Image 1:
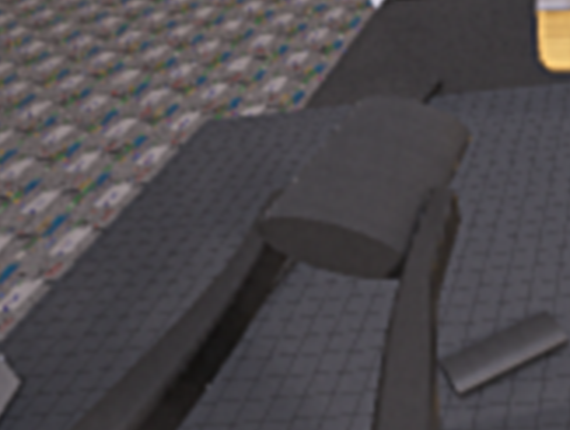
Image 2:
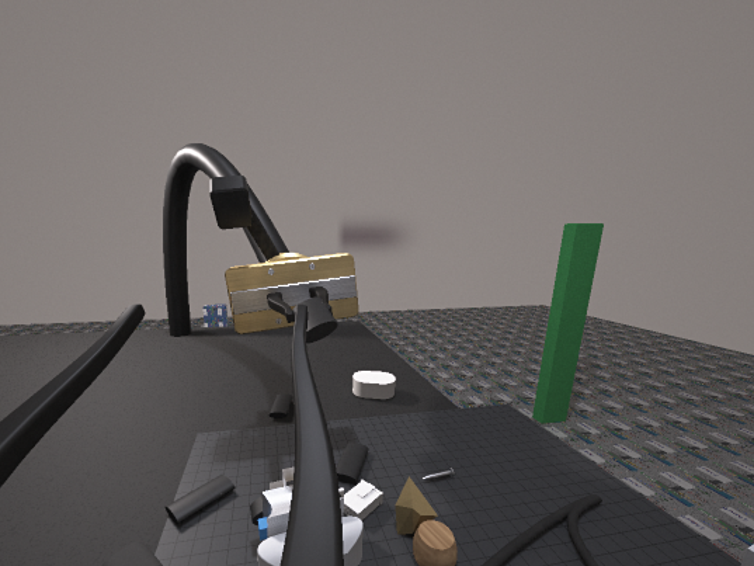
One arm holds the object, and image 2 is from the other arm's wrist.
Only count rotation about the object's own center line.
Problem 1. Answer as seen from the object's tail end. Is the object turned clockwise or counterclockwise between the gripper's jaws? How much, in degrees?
clockwise, 19°
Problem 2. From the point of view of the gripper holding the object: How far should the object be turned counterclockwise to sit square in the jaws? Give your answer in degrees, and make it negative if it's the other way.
19
